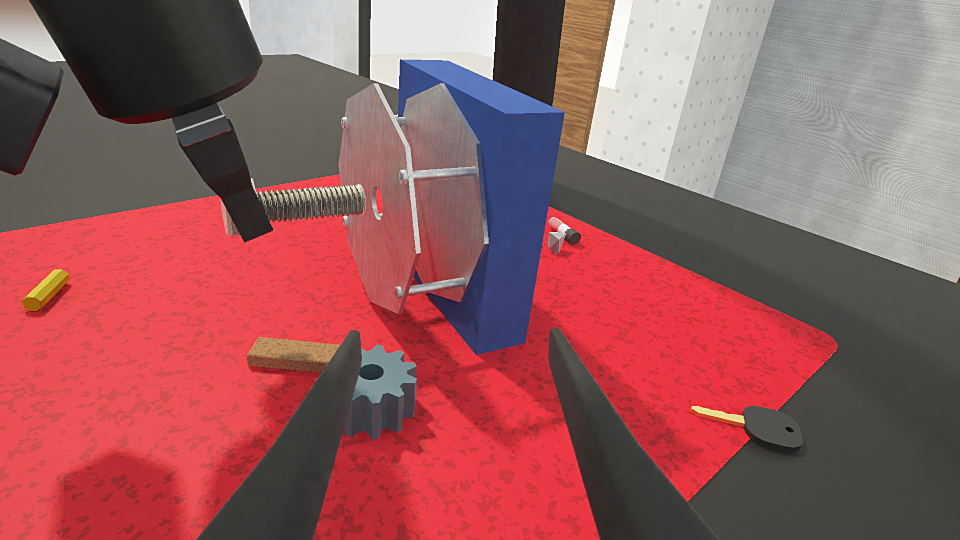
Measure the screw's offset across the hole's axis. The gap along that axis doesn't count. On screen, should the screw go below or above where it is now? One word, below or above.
below
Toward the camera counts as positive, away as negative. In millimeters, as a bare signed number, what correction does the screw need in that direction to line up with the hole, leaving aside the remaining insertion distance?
-4.5
